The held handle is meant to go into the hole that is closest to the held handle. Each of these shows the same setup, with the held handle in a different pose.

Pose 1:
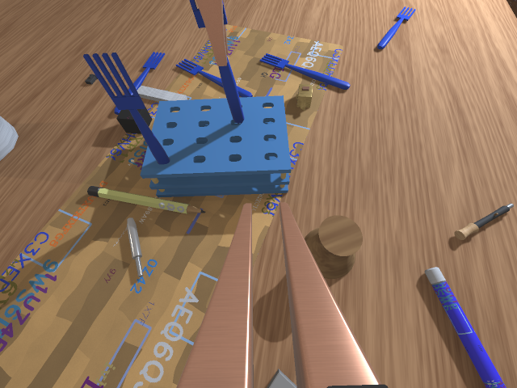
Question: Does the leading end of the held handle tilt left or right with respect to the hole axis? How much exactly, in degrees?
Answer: 5° right
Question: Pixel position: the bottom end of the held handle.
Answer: (239, 121)
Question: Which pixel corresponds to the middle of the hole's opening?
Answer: (236, 122)
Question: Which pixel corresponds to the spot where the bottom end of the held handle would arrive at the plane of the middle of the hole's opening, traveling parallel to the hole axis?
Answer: (239, 122)

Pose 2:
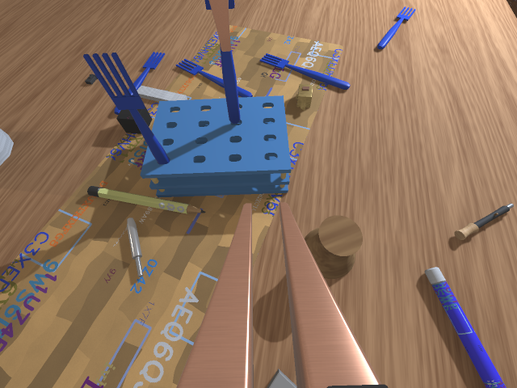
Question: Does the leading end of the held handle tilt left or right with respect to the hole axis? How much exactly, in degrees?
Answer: 1° left
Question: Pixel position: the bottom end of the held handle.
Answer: (235, 122)
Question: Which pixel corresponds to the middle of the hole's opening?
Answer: (236, 122)
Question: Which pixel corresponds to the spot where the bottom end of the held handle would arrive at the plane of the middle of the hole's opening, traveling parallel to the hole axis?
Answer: (235, 123)

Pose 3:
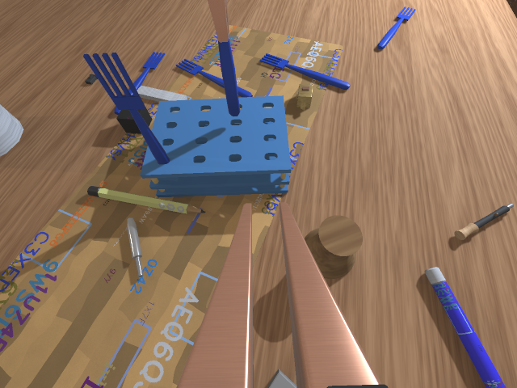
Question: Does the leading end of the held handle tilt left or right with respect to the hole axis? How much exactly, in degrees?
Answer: 0°
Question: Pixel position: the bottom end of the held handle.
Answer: (234, 114)
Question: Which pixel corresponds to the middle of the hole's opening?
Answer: (236, 122)
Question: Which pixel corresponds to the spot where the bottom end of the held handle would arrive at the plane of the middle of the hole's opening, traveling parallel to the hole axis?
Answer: (236, 122)

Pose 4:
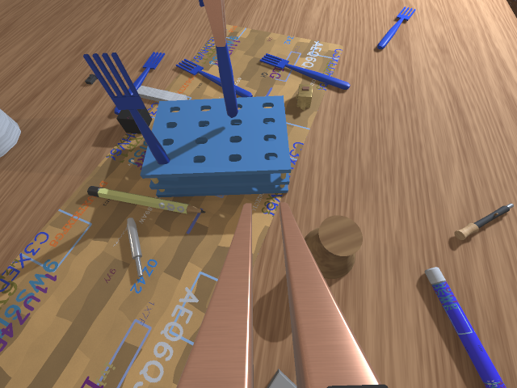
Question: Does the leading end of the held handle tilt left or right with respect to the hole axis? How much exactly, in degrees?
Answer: 0°
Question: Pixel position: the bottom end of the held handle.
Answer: (233, 115)
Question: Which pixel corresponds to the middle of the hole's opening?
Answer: (236, 122)
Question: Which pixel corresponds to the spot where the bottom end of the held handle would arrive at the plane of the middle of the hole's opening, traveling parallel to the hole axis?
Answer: (234, 122)

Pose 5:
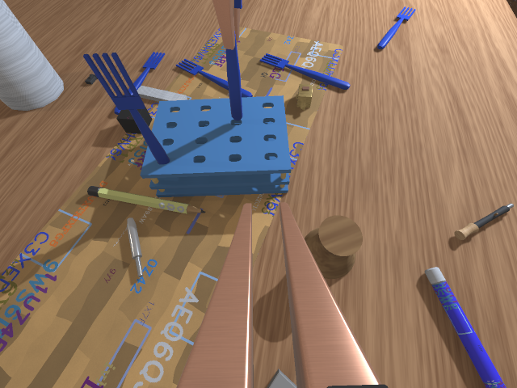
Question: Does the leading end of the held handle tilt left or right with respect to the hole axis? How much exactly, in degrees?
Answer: 3° left
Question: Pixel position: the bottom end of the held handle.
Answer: (237, 119)
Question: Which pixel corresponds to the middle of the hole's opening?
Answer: (236, 122)
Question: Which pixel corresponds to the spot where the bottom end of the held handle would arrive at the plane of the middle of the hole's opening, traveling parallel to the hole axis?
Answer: (237, 121)

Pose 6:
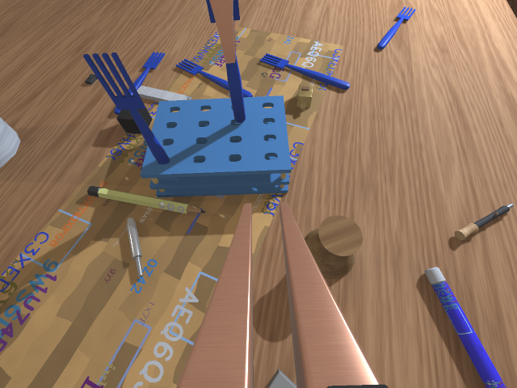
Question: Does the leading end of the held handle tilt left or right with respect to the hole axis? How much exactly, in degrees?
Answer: 1° right
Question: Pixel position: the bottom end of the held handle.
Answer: (240, 121)
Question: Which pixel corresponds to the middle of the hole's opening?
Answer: (236, 122)
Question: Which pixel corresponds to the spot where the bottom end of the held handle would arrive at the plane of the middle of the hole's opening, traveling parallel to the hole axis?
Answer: (240, 122)
